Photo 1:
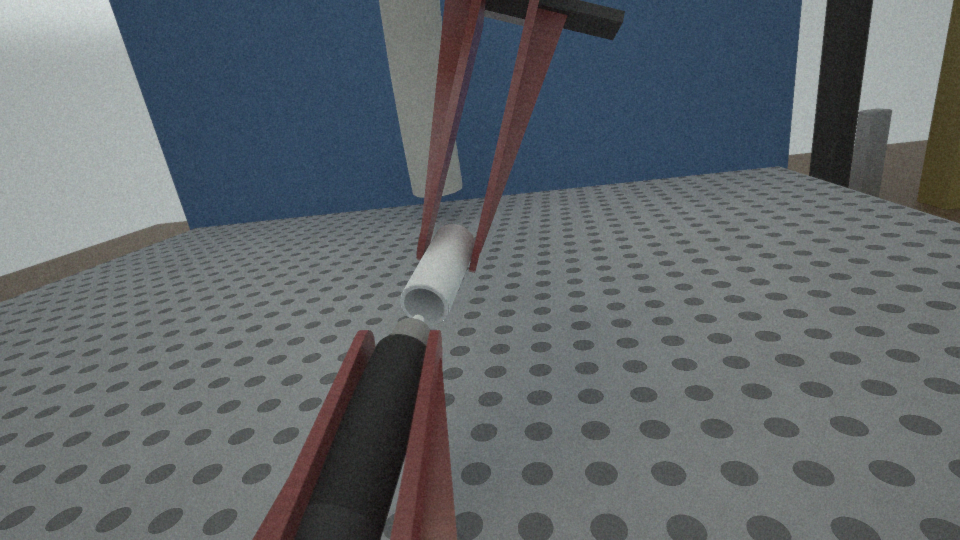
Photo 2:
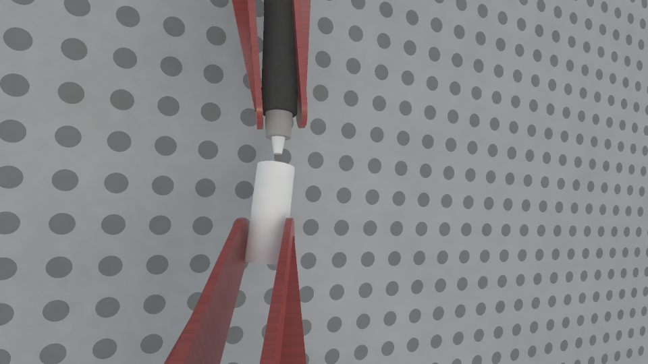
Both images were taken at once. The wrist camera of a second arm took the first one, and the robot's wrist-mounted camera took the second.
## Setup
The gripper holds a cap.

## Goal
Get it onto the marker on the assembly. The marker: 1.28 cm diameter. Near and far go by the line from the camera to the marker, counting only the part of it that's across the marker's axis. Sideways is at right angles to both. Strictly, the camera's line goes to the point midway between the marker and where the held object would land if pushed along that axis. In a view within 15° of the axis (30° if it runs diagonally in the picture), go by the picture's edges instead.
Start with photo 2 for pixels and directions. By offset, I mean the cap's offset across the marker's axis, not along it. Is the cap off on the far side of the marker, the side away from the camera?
No
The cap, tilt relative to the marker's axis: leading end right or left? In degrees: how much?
right, 5 degrees
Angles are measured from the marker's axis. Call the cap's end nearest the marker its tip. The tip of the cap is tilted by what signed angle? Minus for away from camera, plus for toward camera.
-5°
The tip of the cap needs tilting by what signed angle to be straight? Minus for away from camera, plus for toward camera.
+5°
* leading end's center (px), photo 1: x=424, y=305
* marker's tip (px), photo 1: x=418, y=319
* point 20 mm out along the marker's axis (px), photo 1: x=430, y=288
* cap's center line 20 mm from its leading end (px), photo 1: x=440, y=273
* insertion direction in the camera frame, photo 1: [-0.10, 0.47, -0.88]
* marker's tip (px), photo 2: x=277, y=153
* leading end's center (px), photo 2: x=276, y=165
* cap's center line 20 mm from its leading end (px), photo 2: x=271, y=209
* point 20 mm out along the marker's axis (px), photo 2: x=276, y=196
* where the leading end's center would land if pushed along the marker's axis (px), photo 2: x=276, y=152
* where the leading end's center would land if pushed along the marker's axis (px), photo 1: x=420, y=315
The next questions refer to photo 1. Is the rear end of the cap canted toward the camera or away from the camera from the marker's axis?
toward
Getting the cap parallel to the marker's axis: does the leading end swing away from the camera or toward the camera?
toward
